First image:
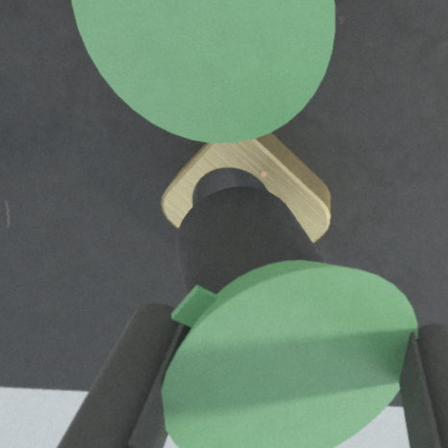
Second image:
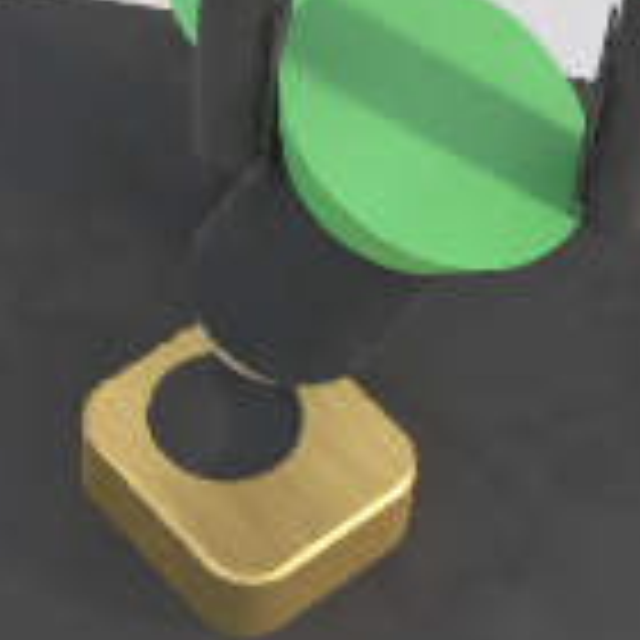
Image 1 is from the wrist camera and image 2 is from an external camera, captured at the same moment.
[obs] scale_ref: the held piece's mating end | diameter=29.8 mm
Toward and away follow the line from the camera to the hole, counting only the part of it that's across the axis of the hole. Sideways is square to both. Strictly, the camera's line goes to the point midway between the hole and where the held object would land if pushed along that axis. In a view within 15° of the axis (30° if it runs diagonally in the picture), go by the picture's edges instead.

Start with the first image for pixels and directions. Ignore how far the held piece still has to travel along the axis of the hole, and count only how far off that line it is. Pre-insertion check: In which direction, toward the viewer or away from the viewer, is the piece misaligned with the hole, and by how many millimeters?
Toward the viewer, 6 mm
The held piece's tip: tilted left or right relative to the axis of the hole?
Left
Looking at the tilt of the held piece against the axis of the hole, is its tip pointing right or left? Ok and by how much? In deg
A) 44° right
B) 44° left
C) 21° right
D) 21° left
D
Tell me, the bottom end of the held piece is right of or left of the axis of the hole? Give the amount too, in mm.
3 mm right
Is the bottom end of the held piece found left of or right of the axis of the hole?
Right
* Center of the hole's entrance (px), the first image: (232, 204)
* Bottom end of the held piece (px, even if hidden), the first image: (233, 230)
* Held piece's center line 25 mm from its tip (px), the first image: (252, 270)
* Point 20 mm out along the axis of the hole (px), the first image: (222, 229)
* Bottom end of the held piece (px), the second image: (264, 314)
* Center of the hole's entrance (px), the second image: (225, 415)
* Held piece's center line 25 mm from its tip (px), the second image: (322, 248)
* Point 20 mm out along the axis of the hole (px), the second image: (230, 355)
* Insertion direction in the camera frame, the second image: [-0.06, 0.56, 0.83]
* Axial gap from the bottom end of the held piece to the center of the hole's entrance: 28 mm
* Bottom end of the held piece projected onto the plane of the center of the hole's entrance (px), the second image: (256, 401)
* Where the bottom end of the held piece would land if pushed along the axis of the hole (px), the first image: (246, 195)
